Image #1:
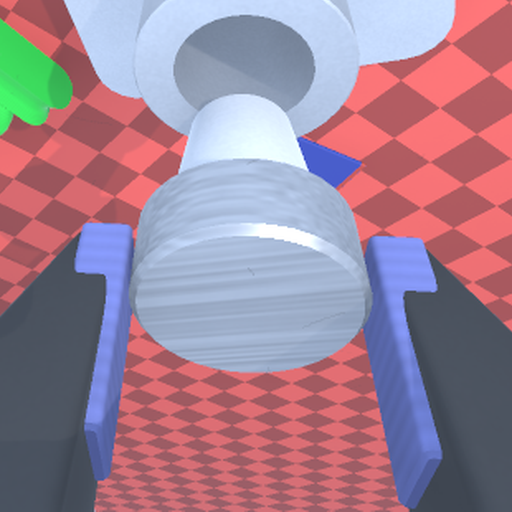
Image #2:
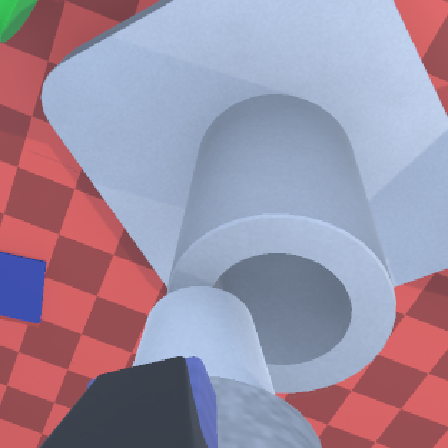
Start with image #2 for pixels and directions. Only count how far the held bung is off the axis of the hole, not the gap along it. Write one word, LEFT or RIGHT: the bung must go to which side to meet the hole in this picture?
RIGHT

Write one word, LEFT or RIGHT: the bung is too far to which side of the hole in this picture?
LEFT

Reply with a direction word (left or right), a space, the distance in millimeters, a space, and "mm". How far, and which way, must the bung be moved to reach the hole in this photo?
right 12.3 mm

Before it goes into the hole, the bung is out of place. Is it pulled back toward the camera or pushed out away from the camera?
Pushed out

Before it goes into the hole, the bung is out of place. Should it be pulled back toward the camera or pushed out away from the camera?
Pulled back

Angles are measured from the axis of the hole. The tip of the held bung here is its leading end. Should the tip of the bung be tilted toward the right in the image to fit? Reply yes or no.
yes

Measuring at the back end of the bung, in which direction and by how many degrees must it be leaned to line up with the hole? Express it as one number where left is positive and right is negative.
+6°
